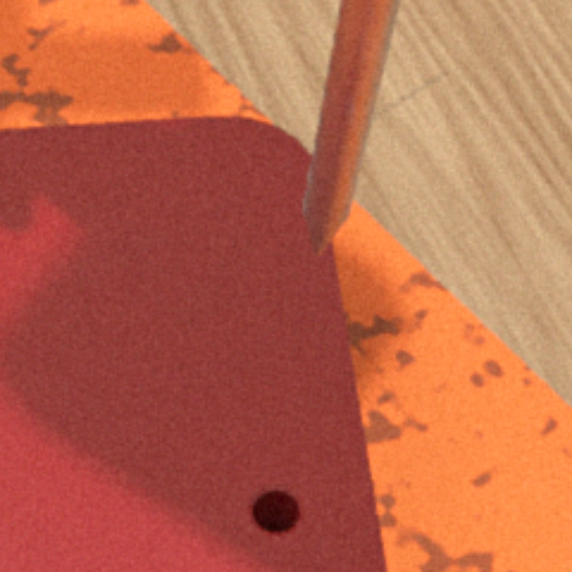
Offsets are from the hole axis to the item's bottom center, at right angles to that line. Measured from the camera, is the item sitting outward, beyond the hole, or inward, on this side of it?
Outward

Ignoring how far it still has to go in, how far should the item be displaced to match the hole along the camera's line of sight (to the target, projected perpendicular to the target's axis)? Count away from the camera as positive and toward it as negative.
-14.4 mm

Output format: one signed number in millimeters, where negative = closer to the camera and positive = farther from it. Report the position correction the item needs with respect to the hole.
-14.4

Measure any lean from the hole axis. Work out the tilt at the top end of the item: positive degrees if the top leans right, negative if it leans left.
+3°

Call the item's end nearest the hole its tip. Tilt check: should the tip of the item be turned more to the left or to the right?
right

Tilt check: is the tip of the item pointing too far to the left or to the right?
left

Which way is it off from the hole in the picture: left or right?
Right
